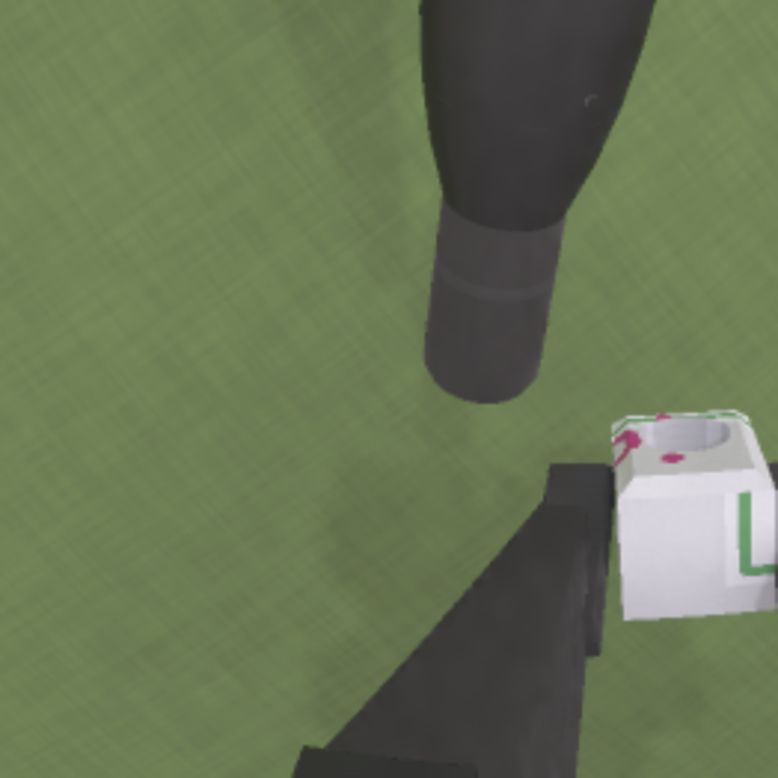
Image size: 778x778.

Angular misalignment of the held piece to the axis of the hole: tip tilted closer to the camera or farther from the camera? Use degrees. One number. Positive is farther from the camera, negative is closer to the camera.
+18

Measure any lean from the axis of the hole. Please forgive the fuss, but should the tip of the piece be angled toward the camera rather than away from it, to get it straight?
Yes

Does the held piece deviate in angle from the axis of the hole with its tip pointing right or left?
Left

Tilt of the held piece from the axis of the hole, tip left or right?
Left

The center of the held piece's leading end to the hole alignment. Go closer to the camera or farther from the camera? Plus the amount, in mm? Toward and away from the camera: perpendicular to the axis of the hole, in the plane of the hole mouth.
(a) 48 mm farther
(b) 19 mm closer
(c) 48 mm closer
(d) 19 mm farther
a
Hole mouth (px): x=685, y=433
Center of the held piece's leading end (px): x=479, y=372

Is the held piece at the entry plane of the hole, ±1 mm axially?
No
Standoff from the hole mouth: 28 mm
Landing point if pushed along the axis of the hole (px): x=497, y=604
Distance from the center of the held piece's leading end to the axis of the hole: 53 mm
